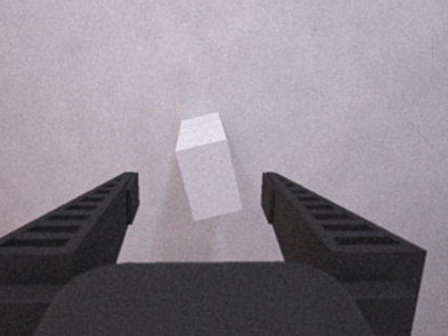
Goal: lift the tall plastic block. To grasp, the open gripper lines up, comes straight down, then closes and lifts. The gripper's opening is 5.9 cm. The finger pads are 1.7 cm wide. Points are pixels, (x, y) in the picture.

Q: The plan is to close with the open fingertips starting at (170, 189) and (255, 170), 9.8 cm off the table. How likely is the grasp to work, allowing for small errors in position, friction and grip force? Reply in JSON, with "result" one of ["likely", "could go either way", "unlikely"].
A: {"result": "could go either way"}
